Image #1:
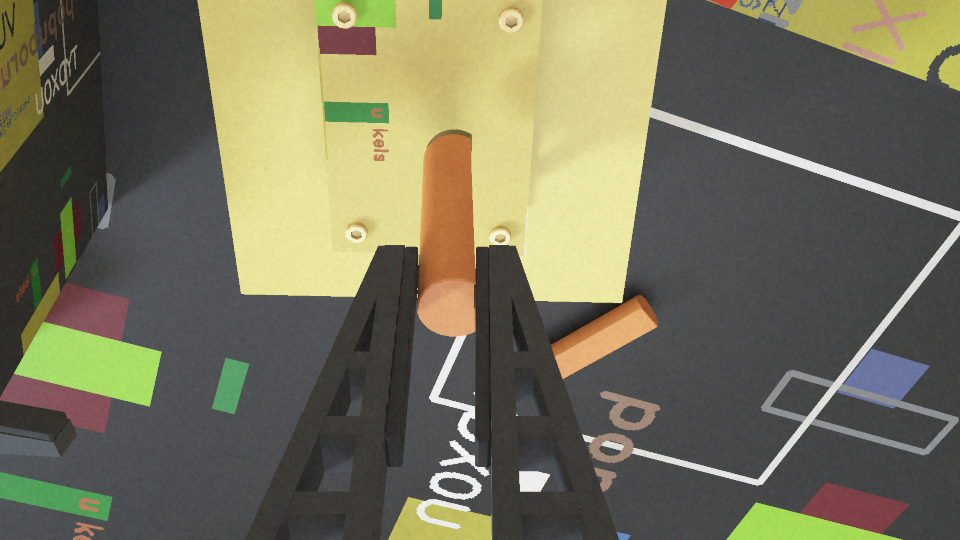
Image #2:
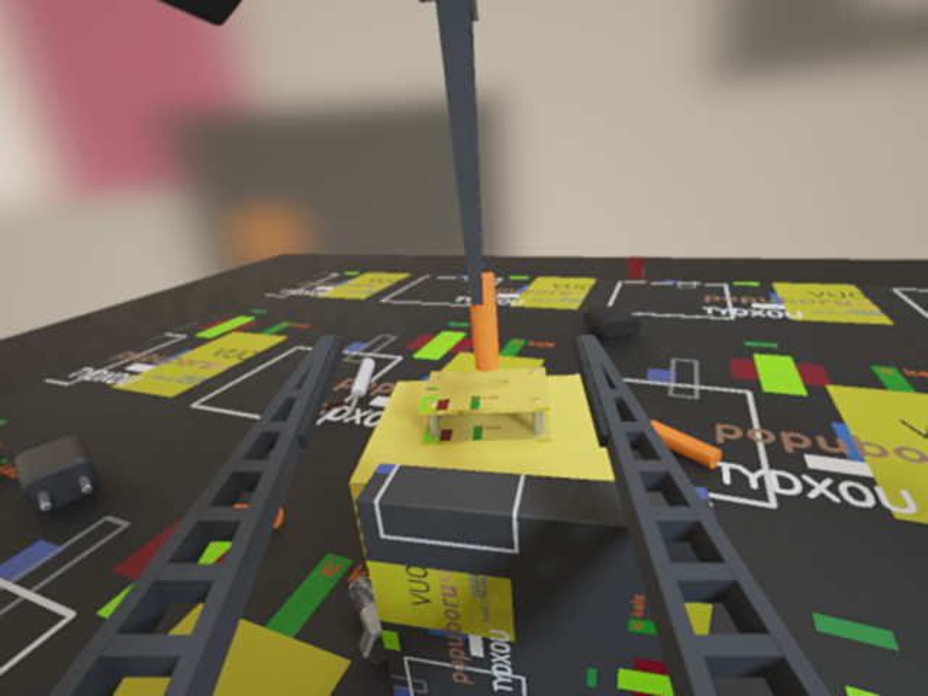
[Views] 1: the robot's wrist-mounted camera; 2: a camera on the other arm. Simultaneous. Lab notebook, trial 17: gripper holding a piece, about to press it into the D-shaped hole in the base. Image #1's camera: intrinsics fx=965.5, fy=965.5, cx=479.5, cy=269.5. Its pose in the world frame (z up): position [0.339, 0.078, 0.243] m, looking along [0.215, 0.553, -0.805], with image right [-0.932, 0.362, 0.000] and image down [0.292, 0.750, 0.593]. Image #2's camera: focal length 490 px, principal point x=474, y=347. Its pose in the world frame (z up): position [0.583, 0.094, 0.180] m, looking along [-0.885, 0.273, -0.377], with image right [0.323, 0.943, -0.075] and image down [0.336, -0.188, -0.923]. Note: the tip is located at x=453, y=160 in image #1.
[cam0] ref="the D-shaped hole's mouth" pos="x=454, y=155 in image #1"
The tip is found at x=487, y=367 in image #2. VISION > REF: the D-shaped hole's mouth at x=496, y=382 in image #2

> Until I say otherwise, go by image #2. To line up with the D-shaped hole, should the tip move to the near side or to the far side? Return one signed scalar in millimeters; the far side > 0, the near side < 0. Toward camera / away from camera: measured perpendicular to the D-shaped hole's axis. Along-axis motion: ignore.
-0.1

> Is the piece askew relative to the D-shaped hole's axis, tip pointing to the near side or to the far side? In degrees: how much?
Near side, 1°

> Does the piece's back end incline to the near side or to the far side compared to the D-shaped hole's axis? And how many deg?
Far side, 1°
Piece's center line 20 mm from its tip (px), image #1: x=453, y=217
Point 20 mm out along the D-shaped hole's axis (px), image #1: x=452, y=209
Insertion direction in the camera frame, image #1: [0.00, -0.59, 0.81]
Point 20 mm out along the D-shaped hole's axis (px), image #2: x=493, y=345
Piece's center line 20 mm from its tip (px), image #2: x=484, y=328
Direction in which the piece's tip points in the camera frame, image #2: [0.07, 0.93, 0.35]
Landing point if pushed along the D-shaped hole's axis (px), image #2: x=488, y=383
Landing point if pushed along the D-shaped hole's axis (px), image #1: x=454, y=138
